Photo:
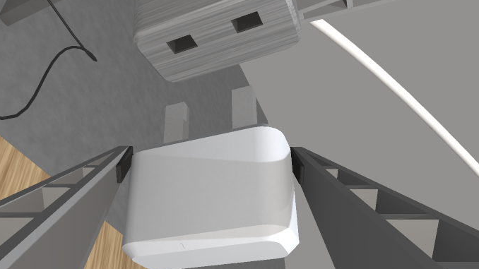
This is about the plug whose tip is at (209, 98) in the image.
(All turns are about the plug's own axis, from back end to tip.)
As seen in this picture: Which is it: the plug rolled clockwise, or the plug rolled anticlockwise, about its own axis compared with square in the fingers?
Anticlockwise
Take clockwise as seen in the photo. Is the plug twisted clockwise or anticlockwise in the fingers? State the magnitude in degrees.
Anticlockwise, 22°
